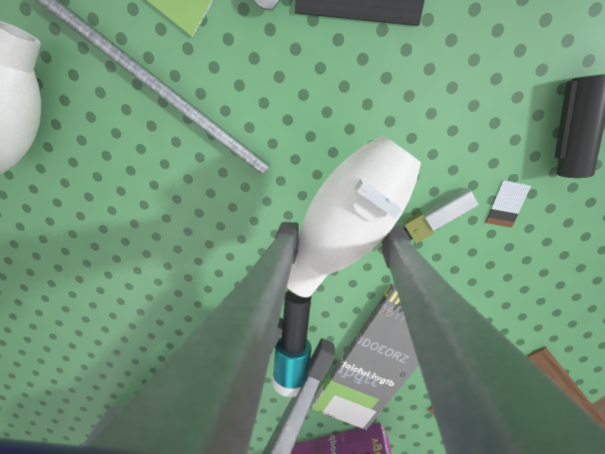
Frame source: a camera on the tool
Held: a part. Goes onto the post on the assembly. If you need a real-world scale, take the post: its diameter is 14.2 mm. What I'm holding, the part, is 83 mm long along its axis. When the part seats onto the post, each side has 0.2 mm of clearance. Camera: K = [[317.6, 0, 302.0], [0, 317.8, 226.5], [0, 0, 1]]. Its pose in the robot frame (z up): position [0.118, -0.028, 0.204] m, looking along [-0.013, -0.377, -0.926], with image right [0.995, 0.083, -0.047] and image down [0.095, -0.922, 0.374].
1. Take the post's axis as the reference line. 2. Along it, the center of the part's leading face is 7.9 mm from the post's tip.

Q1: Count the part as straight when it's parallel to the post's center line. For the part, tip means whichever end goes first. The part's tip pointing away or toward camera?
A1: away

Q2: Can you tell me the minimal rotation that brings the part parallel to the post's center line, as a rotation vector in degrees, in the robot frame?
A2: [-2, 1, 29]

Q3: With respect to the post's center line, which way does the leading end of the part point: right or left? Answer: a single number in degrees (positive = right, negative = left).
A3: -29.1

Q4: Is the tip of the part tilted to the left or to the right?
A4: The tip is tilted to the left.

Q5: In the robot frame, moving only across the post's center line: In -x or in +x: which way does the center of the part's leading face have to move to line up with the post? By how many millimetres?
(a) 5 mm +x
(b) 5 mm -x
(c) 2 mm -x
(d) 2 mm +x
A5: d

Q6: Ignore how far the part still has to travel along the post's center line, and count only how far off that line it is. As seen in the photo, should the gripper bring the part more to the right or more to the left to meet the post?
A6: It should bring it more to the right.

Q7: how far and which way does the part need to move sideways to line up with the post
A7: 2 mm right

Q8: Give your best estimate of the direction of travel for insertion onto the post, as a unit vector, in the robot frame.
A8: [0.00, -1.00, 0.03]

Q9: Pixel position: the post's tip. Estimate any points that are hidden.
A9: [298, 296]

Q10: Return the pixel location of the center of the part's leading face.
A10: [296, 282]

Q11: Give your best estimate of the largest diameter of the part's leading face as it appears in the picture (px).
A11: 38

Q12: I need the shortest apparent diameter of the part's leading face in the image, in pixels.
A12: 18

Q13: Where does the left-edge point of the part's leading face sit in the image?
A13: [280, 273]

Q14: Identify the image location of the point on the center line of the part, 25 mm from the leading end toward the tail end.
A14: [323, 247]

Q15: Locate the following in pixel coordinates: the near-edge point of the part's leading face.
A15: [294, 293]

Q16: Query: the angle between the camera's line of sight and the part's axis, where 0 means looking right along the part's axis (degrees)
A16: 61.4

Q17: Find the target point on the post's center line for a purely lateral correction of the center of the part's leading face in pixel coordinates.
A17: [299, 283]

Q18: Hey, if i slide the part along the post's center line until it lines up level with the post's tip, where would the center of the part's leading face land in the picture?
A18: [295, 295]
